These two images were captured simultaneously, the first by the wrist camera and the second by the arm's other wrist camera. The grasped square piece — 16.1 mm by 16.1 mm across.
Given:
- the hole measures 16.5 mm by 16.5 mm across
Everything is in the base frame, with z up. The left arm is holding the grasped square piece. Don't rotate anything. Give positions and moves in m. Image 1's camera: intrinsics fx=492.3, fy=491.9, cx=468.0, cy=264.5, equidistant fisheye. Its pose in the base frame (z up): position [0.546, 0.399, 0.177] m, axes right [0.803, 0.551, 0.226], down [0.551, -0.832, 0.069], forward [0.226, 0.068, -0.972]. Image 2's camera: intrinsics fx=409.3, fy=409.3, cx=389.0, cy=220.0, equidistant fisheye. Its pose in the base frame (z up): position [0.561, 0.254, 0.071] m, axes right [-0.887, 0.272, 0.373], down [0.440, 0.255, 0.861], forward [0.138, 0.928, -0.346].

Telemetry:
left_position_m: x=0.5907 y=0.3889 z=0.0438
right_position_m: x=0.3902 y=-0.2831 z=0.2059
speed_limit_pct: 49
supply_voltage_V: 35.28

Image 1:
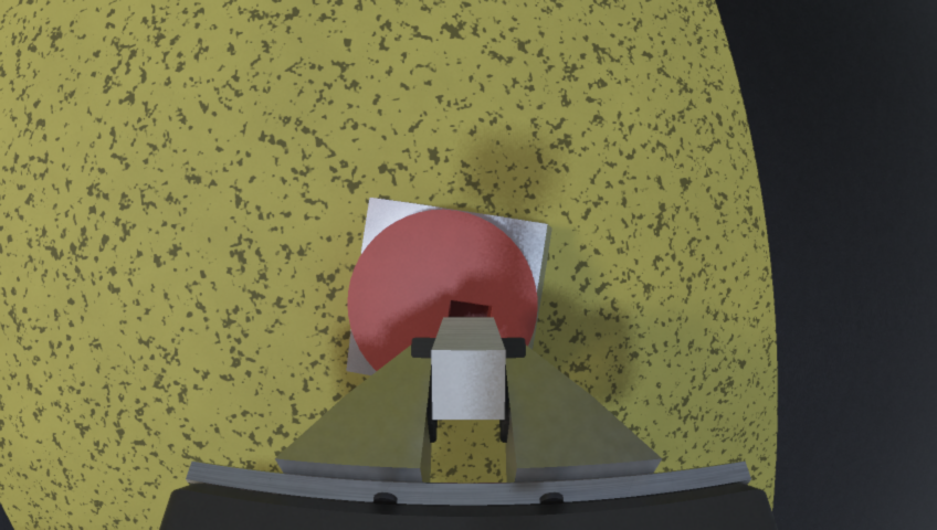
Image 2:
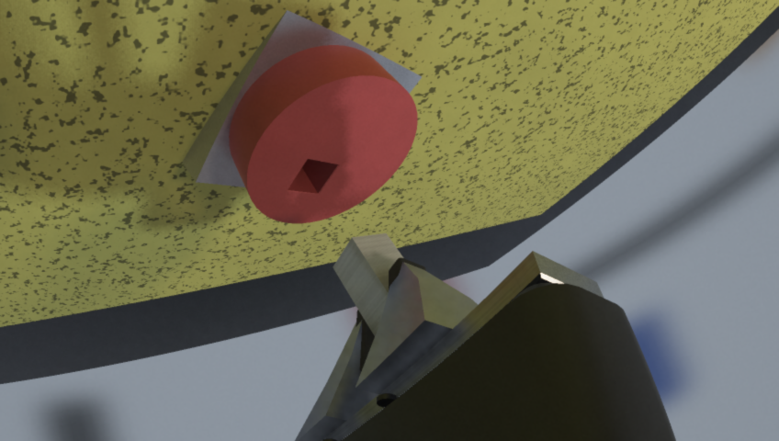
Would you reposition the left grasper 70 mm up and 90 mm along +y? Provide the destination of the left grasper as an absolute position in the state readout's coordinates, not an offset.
x=0.5907 y=0.4789 z=0.1138
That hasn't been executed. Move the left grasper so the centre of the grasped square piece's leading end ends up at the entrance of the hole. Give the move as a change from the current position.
x=0.0080 y=0.0037 z=-0.0376
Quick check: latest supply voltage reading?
35.28 V
